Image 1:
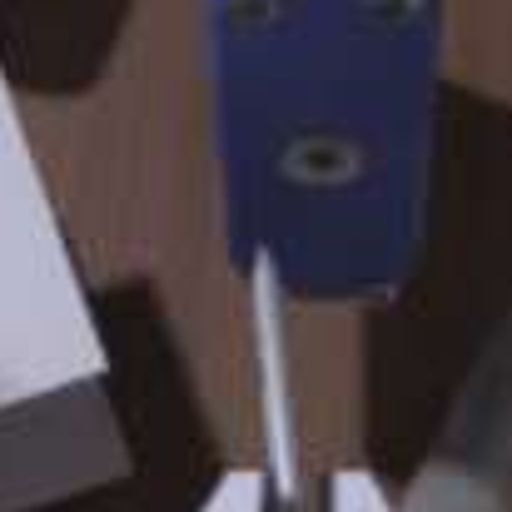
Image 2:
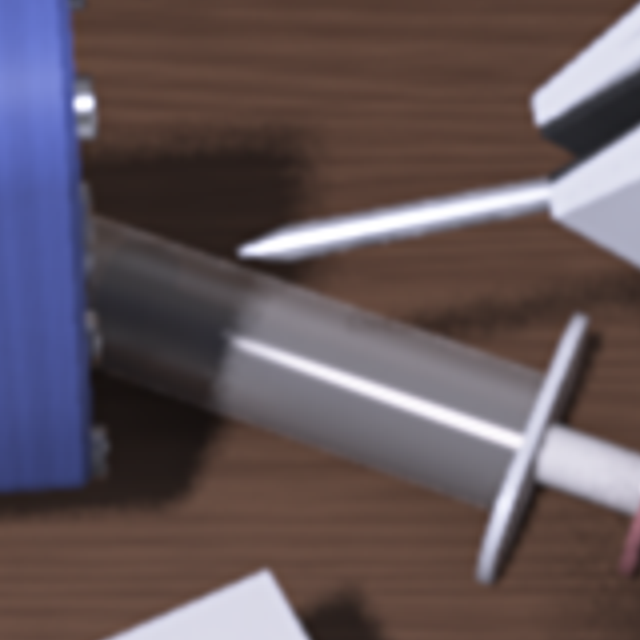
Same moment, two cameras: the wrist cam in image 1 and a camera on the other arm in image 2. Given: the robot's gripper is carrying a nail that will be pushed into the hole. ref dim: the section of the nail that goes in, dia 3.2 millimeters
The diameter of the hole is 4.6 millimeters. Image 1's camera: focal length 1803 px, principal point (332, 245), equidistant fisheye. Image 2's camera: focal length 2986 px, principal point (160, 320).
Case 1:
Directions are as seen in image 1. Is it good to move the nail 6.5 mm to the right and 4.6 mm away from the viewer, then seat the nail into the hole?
Not yet. Tilt the nail's back end 6° to the left and 4° away from the viewer, pivoting on its leading end. Then make that move, and push it straight in.
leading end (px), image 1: (262, 248)
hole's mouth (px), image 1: (320, 164)
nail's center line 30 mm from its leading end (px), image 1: (287, 489)
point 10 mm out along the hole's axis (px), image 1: (320, 238)
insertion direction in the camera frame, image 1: [0.00, -0.87, 0.49]
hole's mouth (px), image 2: (93, 233)
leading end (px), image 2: (239, 252)
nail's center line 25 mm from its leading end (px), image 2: (490, 205)
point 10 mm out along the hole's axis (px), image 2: (193, 226)
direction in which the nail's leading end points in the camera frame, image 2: [-0.98, 0.19, -0.04]
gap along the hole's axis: 13.9 mm
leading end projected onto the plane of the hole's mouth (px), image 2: (96, 262)
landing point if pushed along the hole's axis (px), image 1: (265, 143)

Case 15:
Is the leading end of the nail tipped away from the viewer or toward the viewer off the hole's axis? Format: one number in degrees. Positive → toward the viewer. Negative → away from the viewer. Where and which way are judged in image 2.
0
